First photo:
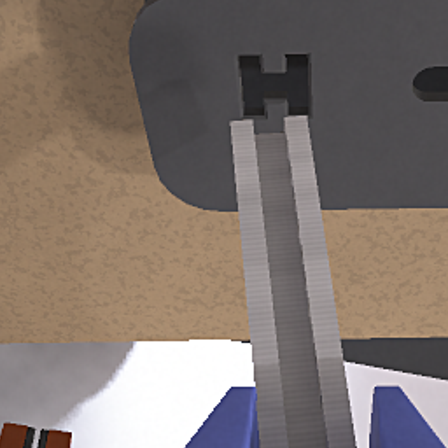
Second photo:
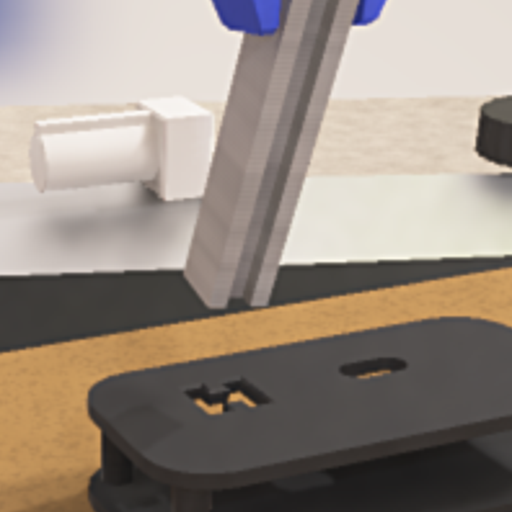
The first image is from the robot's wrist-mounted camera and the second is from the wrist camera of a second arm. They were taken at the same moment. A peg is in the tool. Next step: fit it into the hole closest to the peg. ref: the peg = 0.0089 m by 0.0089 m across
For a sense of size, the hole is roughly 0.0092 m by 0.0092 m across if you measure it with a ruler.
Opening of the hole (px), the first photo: (274, 87)
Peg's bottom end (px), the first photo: (269, 141)
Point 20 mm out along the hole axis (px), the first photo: (268, 183)
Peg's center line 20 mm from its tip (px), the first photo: (286, 283)
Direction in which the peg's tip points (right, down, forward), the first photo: [-0.12, -0.89, 0.44]
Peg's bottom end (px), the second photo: (223, 292)
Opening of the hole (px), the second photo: (226, 394)
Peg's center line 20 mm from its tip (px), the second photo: (261, 156)
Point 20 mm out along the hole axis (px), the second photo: (231, 257)
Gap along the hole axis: 14.5 mm
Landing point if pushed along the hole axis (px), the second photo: (220, 389)
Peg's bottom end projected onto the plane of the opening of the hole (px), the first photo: (273, 74)
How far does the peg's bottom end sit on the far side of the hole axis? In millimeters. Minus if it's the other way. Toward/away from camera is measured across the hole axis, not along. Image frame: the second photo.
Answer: 1.7
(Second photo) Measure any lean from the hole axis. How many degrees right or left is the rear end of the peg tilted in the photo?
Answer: 11.8° right.
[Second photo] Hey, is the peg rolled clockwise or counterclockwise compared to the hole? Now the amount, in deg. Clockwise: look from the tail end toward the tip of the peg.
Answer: 1.2° clockwise
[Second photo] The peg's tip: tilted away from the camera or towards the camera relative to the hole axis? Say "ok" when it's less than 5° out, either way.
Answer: Away
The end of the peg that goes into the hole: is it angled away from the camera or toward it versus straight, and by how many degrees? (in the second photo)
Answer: Away from the camera, 8.5°
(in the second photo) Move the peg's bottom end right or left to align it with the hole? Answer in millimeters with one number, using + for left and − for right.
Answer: -0.9
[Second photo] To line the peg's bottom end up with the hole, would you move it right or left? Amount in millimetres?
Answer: 0.9 mm right
